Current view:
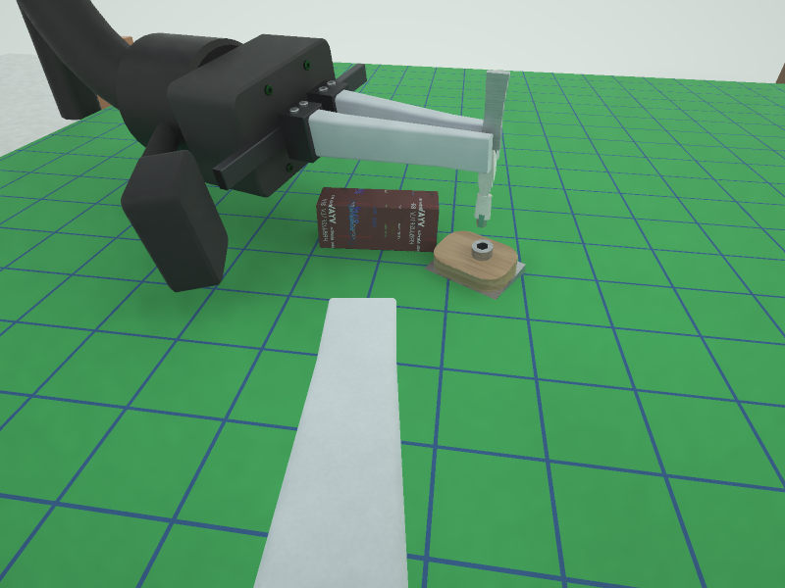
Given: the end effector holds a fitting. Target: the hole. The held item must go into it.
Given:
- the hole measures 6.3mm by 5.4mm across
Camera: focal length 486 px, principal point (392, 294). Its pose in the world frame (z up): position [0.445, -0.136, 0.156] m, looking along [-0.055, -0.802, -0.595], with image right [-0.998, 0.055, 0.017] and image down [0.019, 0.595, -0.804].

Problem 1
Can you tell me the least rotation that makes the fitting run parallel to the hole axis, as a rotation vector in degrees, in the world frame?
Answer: [-4, 4, 0]

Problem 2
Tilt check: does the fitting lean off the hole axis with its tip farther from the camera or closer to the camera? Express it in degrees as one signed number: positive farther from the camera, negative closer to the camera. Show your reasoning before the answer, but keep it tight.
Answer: If it were straight, the fitting would be seen about 53° from end-on
It's seen about 58° from end-on
Its tail end leans 58 - 53 = 5° farther from the camera, so its tip points closer to the camera
Final answer: -5

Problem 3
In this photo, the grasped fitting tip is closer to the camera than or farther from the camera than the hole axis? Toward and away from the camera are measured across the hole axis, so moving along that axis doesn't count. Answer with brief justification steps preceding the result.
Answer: Tip at (481, 225), hole at (482, 246)
Gap along the axis ≈ 16.3 mm
Pushed straight in, it lands at (480, 249)
Its miss has a component of 3.3 px closer to the camera
Scale that way ≈ 1.16 px/mm
Offset = 3.3 / 1.16 = 2.8 mm
Final answer: Closer

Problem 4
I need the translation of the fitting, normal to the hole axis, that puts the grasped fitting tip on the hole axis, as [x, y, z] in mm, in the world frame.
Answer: [-1.6, -2.5, 0.5]

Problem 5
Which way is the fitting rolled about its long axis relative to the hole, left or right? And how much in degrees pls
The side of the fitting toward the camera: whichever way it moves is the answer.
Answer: Hard to tell from this view: somewhere between 0 degrees and 38 degrees right. A closer look or another angle would help.

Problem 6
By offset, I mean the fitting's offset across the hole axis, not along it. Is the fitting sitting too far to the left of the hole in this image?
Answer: Yes

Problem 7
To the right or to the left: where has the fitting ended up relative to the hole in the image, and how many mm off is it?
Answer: To the left, 1.1 mm

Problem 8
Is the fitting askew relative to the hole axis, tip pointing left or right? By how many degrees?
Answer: Left, 3 degrees

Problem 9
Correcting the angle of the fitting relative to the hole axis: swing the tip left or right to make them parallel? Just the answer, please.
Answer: Right

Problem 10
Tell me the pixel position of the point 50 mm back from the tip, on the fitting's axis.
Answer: (491, 132)

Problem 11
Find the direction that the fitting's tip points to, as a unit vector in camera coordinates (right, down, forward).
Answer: [0.02, 0.76, 0.65]

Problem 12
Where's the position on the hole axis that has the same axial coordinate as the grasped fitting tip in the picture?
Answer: (483, 222)
